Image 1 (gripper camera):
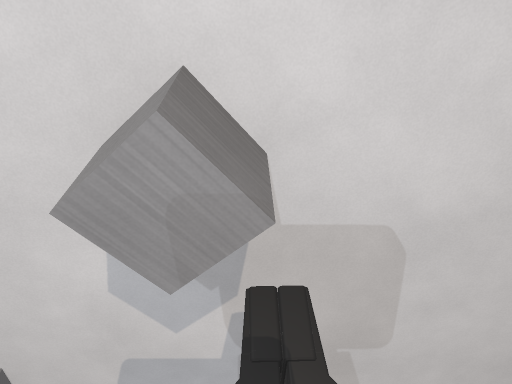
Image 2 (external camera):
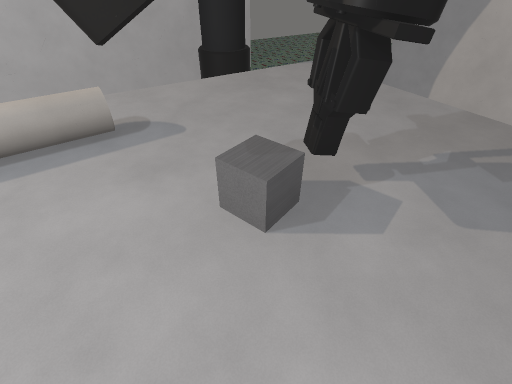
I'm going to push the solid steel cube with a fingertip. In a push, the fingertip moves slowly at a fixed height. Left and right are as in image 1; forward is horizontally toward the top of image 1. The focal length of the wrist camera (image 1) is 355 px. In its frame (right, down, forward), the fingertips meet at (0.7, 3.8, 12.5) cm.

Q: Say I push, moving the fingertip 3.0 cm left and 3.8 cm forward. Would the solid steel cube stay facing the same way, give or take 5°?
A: No.
